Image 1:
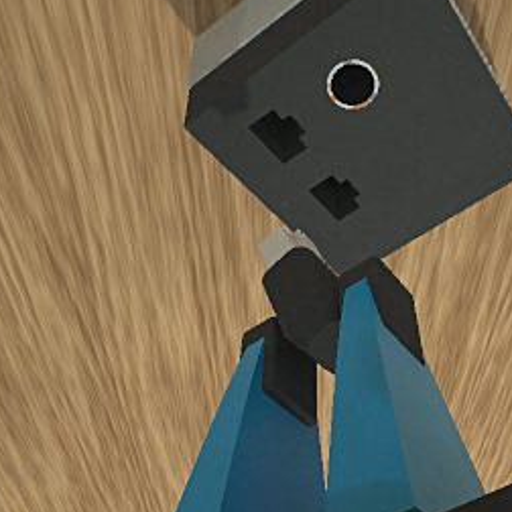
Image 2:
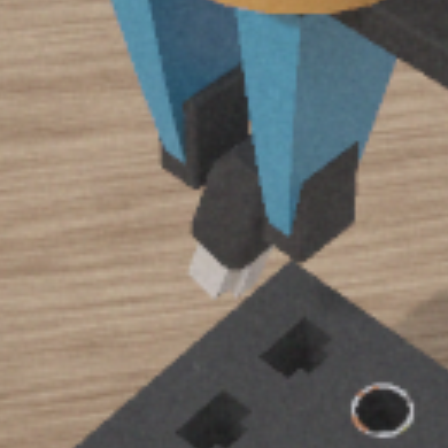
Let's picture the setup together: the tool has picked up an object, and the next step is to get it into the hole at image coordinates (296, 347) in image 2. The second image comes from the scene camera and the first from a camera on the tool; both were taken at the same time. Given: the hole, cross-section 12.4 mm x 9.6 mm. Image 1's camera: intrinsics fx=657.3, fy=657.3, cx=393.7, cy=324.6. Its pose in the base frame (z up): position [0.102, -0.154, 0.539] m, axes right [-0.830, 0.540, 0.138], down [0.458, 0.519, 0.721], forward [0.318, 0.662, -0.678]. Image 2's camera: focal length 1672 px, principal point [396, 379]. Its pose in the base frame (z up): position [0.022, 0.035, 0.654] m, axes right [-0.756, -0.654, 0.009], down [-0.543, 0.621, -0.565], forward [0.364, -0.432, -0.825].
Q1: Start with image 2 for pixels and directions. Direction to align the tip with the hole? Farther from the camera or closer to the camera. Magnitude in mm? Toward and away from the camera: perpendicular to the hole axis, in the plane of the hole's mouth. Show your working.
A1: Image 2: tip at [224, 268], hole at [296, 347]
Image 1: tip at [287, 252], hole at [278, 137]
Let g be the gap along the axis, d the offset away from image 2's camera, and s the offset to the right in image 2
s ≈ -11.3 mm
In image 2 it looks 14.3 mm out along the axis: 0.58 g + 0.81 d + 0.03 s = 14.3
In image 1 it looks 0.9 mm across the axis (right is positive): -1.0 d + 0.06 s = 0.9
Solving: g = 27.4 mm, d = -1.6 mm
So: 1.6 mm farther

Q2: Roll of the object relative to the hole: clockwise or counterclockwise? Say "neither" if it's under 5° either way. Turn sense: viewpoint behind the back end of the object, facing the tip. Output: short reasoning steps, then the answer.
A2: Across its tip, its midline runs from [206, 250] to [242, 286]
Matched to the hole, that would run from [206, 250] to [242, 286]
So it's rolled about 0°
So: neither

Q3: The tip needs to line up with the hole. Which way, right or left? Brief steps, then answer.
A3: Tip at [224, 268], hole at [296, 347]
Gap along the axis ≈ 27.5 mm
Pushed straight in, it lands at [235, 360]
Its miss has a component of 61.3 px left
Scale that way ≈ 5.41 px/mm
Offset = 61.3 / 5.41 = 11.3 mm
So: Right

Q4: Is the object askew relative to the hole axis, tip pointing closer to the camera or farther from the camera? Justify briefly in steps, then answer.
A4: Tip at [224, 268]
20 mm back along its center line: [248, 211]
If it were straight, that would be at [215, 191]
The difference has a component of 18.2 px closer to the camera
At about 4.74 px/mm, that's 18.2 / 4.74 = 3.8 mm
Its back end leans asin(3.8 / 20) = 11° that way, so its tip points farther from the camera
So: Farther

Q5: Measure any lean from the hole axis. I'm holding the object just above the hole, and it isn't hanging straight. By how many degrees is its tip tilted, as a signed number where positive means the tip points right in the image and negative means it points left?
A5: -15°
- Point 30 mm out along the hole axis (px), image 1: [281, 216]
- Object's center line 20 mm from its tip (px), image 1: [311, 296]
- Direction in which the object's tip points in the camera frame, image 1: [-0.36, -0.51, 0.78]
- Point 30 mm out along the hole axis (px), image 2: [289, 245]
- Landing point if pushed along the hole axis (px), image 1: [283, 179]
